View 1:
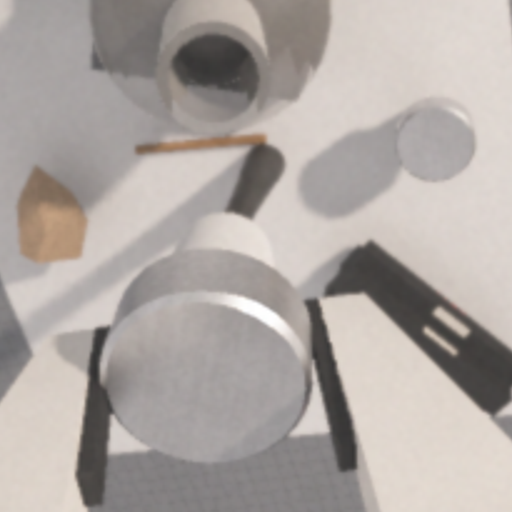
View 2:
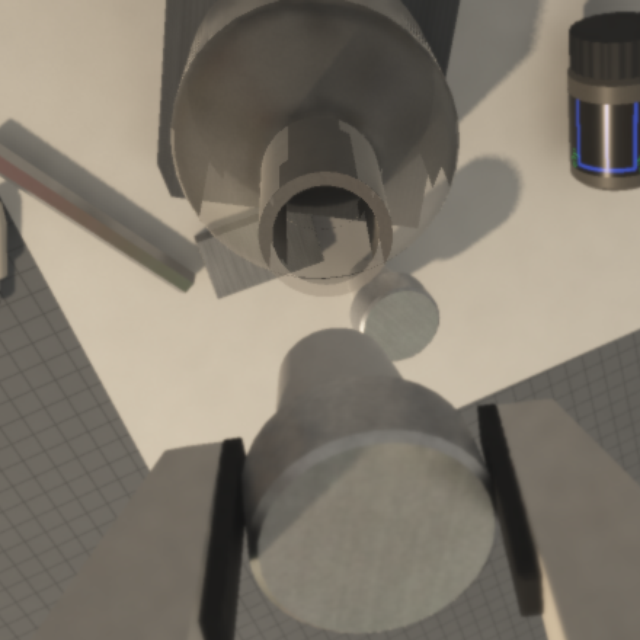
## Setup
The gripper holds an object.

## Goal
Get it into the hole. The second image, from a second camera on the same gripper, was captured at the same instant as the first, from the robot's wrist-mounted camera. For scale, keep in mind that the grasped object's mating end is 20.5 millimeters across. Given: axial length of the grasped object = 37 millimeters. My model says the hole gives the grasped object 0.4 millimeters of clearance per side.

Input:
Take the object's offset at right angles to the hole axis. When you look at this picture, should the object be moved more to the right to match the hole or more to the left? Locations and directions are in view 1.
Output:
left
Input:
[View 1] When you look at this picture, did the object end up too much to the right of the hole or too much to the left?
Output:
right
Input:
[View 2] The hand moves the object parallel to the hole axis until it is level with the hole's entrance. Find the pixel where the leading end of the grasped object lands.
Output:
[319, 199]
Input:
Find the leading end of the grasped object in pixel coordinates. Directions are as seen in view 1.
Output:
[224, 255]
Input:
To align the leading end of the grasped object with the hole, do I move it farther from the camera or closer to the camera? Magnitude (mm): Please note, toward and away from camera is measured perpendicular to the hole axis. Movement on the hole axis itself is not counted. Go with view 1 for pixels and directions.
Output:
7.9 mm closer
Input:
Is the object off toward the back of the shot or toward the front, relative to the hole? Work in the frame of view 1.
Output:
Toward the back
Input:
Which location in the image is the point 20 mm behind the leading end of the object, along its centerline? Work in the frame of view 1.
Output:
[215, 318]
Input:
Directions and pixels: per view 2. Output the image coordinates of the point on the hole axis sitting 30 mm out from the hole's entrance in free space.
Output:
[332, 301]
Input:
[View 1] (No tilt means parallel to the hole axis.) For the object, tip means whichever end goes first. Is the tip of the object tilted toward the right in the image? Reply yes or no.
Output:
yes
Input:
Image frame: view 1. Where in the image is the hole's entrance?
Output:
[213, 79]
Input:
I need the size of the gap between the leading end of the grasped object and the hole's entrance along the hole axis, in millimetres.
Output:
70.5
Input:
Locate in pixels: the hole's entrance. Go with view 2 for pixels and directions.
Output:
[326, 236]
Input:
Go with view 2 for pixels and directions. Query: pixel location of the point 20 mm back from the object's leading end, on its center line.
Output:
[356, 458]
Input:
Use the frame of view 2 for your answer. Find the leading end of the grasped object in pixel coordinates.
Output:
[335, 377]
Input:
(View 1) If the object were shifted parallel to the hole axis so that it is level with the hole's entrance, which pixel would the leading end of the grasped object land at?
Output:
[218, 111]
